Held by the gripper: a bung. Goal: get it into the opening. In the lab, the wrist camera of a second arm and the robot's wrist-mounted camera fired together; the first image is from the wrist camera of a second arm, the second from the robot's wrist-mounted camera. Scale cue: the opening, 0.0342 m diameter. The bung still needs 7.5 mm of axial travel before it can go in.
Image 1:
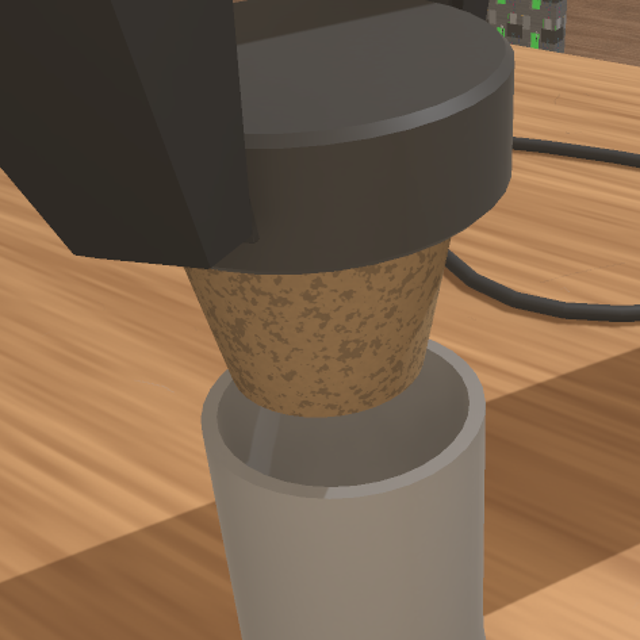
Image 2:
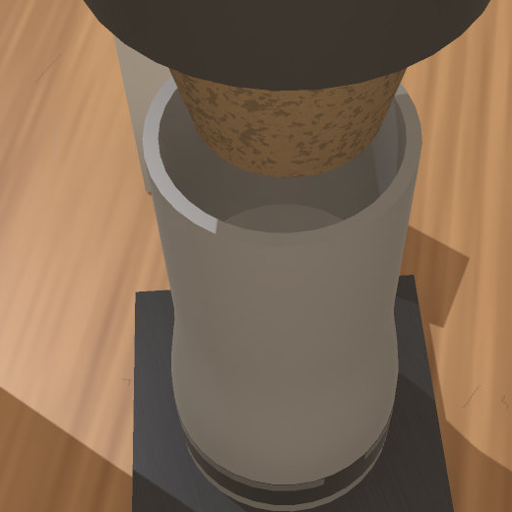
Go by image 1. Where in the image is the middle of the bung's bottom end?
(327, 358)
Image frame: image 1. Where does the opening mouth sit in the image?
(343, 402)
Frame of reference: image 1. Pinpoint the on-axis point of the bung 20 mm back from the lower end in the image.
(314, 220)
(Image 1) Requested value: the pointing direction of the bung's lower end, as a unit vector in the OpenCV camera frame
[0.05, 0.81, 0.59]
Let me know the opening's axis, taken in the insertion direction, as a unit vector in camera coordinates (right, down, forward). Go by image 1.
[0.05, 0.81, 0.59]
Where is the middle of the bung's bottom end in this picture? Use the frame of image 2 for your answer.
(287, 101)
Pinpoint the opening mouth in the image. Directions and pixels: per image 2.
(282, 131)
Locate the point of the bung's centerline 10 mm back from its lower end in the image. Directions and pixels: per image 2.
(287, 44)
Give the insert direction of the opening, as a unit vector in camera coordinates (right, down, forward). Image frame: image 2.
[-0.01, 0.54, 0.84]
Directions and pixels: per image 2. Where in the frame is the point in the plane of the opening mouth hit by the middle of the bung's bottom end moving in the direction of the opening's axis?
(288, 138)
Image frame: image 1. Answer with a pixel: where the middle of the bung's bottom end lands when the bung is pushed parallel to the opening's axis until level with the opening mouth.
(331, 403)
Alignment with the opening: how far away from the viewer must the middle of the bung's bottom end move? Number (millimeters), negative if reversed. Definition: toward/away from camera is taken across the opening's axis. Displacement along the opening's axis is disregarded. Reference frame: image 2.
1.3
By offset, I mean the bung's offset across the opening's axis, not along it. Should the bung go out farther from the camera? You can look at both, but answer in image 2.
Yes
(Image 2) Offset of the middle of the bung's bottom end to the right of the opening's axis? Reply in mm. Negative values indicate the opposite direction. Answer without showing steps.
0.7
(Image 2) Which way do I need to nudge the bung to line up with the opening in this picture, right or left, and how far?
Left, 0.7 mm
